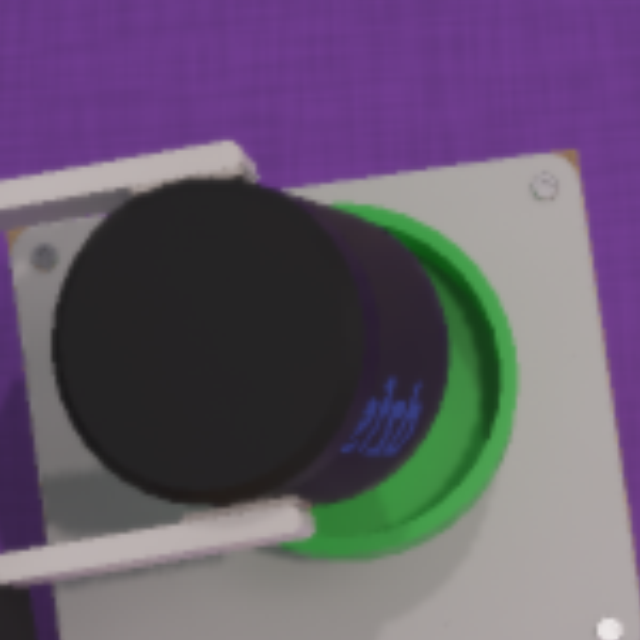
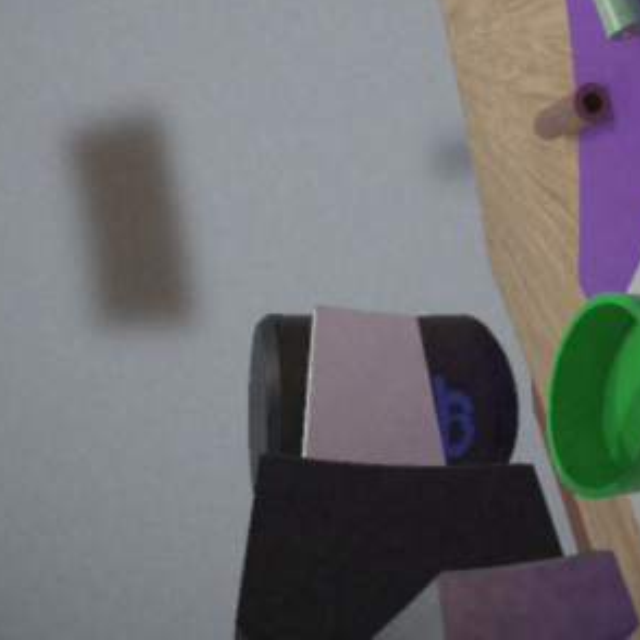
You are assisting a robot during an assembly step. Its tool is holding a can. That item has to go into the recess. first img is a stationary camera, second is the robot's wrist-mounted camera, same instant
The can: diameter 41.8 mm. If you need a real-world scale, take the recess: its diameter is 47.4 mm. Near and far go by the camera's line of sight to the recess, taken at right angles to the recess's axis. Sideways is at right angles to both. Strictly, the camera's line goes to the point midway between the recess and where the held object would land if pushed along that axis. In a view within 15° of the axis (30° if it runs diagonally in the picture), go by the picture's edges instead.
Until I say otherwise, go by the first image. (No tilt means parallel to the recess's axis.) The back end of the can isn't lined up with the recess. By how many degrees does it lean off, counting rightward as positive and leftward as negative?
-14°
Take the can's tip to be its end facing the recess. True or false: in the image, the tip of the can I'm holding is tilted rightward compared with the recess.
True
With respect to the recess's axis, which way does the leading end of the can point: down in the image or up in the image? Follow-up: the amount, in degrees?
Up, 3 degrees
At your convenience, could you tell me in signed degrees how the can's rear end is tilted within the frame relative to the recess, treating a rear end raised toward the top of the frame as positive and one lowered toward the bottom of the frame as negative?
-3°
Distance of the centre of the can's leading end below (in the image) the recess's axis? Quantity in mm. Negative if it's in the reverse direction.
0.3
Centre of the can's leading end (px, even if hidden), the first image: x=308, y=357
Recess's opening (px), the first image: x=341, y=377
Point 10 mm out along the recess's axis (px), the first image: x=338, y=371
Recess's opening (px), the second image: x=595, y=396
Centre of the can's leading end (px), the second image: x=469, y=404
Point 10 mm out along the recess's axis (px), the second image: x=560, y=396
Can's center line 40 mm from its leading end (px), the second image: x=284, y=416
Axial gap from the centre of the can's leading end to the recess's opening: 33.5 mm
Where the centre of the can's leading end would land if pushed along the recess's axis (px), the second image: x=598, y=405
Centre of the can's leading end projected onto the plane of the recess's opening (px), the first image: x=319, y=380
